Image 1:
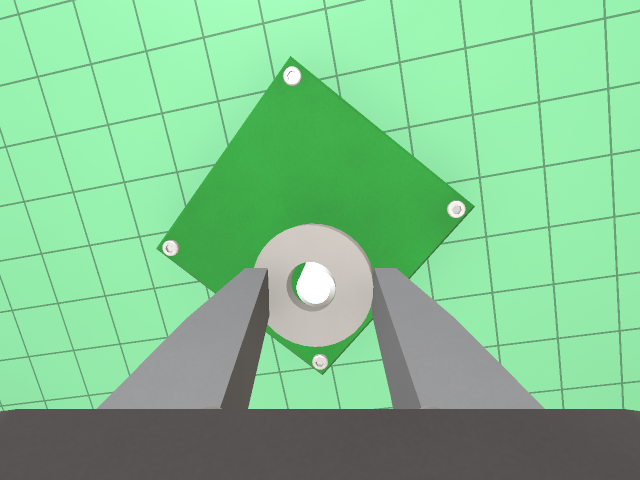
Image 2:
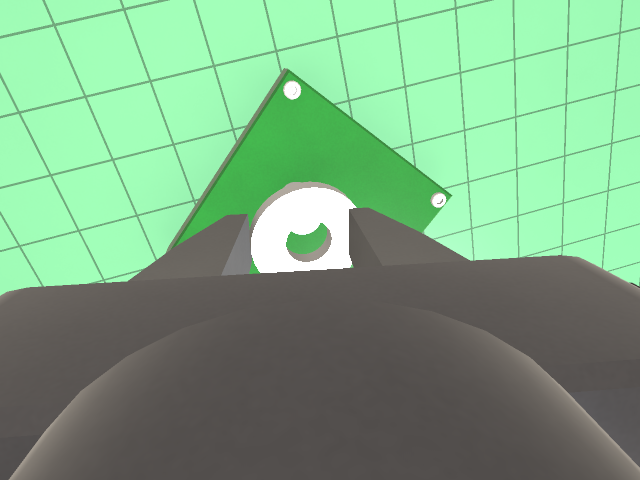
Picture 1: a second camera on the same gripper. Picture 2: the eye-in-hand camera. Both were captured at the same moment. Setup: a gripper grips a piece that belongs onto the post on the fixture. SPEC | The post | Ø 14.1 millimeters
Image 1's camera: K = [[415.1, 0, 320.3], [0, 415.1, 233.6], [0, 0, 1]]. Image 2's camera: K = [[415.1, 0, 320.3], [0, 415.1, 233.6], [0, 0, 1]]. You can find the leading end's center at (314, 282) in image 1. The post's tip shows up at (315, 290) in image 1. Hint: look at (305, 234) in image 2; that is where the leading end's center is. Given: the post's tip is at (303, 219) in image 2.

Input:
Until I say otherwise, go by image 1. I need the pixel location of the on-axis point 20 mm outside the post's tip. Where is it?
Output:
(308, 313)

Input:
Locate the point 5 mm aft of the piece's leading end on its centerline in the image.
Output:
(311, 286)

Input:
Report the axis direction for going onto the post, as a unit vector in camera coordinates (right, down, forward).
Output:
[0.09, -0.22, 0.97]

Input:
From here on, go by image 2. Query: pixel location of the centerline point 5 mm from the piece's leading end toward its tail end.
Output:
(308, 240)

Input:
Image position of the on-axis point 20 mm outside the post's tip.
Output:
(311, 240)

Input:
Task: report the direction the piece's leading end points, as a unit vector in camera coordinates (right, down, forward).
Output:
[-0.27, -0.46, 0.85]

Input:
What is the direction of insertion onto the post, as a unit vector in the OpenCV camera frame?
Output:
[-0.17, -0.38, 0.91]

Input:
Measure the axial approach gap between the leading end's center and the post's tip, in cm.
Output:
0.43

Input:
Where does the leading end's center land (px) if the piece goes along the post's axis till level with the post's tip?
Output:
(303, 230)

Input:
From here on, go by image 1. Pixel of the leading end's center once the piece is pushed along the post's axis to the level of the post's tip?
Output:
(315, 278)

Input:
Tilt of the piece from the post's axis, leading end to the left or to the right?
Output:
Right

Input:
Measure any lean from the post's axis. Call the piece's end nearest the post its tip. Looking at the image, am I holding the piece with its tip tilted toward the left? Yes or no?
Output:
No

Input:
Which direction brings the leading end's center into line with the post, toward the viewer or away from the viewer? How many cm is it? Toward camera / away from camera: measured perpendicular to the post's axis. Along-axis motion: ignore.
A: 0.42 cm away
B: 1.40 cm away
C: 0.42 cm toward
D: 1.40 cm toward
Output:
A

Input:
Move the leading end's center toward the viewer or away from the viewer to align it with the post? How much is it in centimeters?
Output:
0.42 cm away

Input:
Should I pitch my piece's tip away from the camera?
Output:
No.

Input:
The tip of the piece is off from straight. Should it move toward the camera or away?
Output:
toward
